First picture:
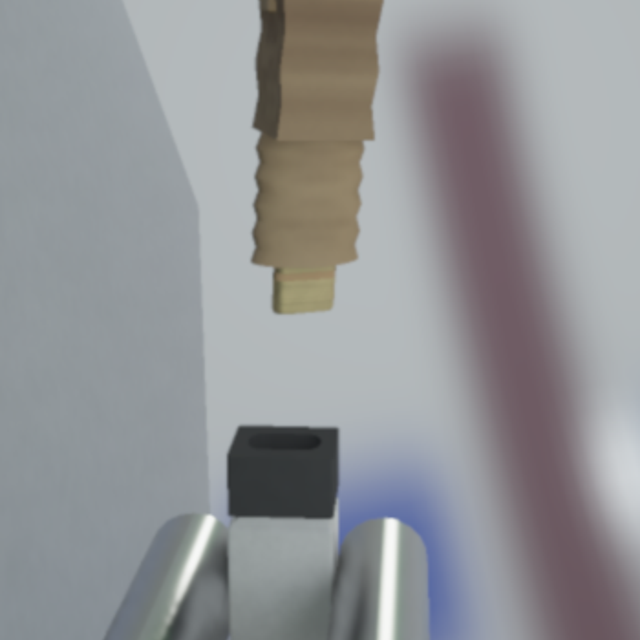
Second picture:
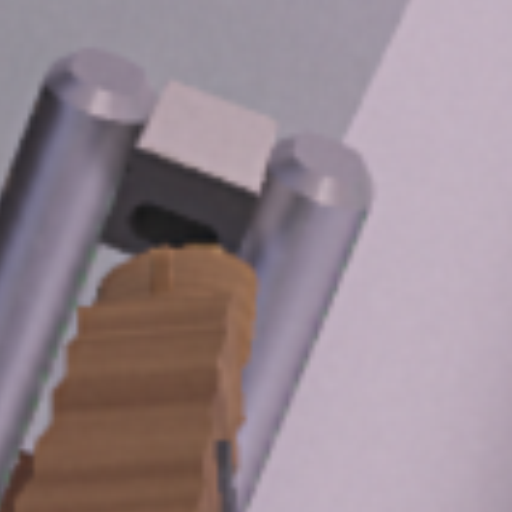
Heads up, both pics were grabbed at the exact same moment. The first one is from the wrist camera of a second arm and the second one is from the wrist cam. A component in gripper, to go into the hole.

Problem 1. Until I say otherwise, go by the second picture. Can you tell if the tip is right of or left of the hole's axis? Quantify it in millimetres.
right, 1.4 mm
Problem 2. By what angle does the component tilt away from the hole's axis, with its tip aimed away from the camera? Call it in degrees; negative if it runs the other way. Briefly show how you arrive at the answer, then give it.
Tip at [183, 262]
30 mm back along its center line: [141, 461]
If it were straight, that would be at [109, 472]
The difference has a component of 20.4 px toward the camera
At about 17.07 px/mm, that's 20.4 / 17.07 = 1.2 mm
Its rear end leans asin(1.2 / 30) = 2° that way, so its tip points away from the camera
Answer: 2
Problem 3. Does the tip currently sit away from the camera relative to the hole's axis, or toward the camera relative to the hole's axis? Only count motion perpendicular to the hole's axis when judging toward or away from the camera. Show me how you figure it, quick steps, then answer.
The second picture: tip at [183, 262], hole at [173, 232]
The first picture: tip at [302, 309], hole at [284, 441]
Let g be the gap along the axis, d the offset away from the second picture's camera, and s the offset to the right in the second picture
s ≈ 1.4 mm
In the second picture it looks 1.6 mm out along the axis: 0.38 g + 0.92 d - 0.01 s = 1.6
In the first picture it looks 11.7 mm out along the axis: 0.87 g - 0.48 d - 0.06 s = 11.7
Solving: g = 11.8 mm, d = -3.1 mm
Answer: toward
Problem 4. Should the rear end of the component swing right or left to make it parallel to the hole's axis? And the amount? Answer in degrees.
left, 3 deg
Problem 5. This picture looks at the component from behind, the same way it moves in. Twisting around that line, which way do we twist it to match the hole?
Clockwise.
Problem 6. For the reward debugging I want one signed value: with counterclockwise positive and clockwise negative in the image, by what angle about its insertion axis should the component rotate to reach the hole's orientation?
-26°
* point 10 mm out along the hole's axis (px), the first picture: [284, 339]
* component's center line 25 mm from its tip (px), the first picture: [317, 44]
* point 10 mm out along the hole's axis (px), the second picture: [153, 285]
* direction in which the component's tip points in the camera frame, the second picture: [0.01, -0.14, 0.99]
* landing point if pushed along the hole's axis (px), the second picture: [205, 200]
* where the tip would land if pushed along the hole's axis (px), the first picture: [302, 425]
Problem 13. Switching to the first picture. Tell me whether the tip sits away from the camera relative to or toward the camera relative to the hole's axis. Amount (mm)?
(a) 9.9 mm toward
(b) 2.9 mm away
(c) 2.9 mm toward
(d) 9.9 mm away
b
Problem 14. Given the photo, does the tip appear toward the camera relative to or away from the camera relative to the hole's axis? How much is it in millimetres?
away, 2.9 mm
